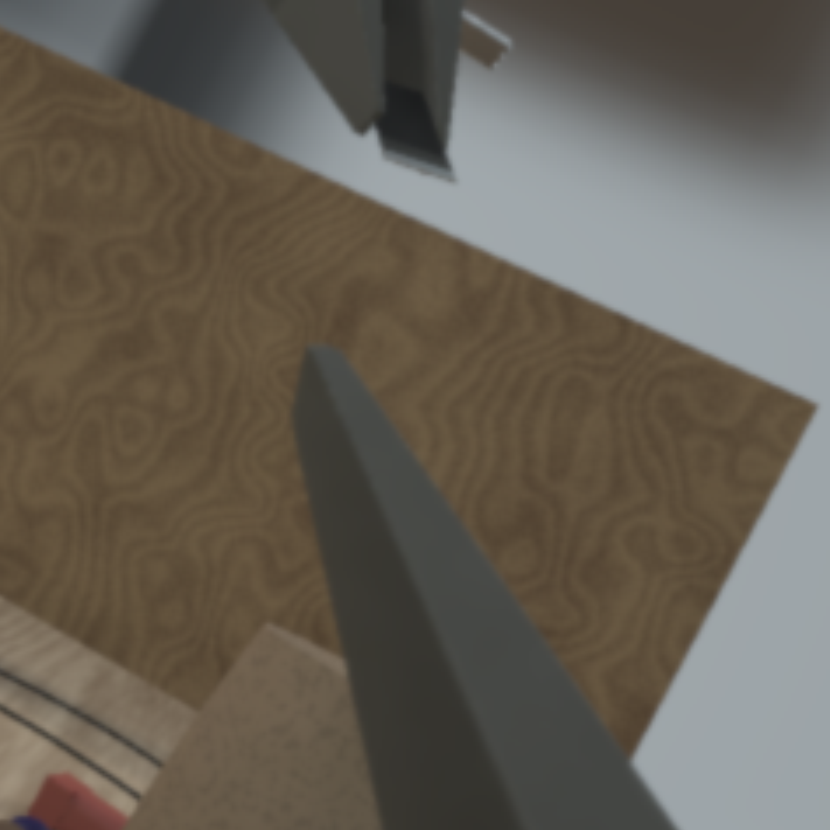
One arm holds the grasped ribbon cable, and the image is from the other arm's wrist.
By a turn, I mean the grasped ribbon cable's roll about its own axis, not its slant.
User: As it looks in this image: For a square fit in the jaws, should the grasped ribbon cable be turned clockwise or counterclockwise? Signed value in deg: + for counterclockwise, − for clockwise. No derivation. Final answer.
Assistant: -12

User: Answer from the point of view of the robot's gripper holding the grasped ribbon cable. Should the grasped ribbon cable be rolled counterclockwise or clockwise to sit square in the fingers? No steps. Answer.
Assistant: counterclockwise

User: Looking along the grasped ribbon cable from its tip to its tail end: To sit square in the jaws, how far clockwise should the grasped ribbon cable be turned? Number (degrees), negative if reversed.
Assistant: +12

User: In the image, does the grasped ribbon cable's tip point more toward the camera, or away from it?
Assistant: toward

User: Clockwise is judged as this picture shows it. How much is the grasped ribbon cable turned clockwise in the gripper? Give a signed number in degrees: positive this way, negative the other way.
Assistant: -12
